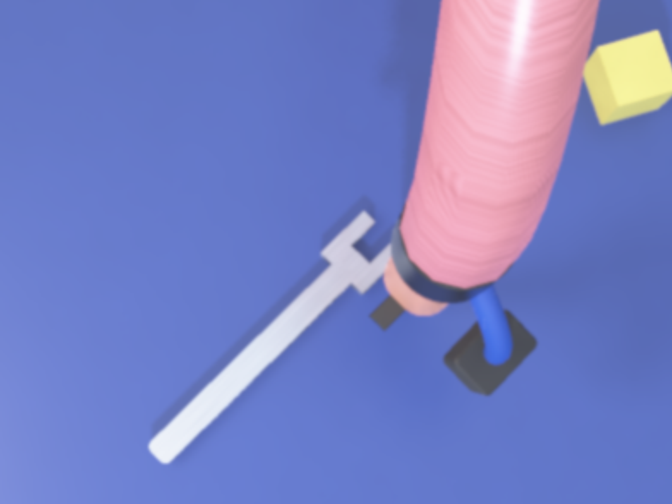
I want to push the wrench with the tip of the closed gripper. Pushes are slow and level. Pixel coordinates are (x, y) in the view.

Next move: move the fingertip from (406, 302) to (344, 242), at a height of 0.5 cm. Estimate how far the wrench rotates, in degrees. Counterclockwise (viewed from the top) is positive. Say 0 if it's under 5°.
17
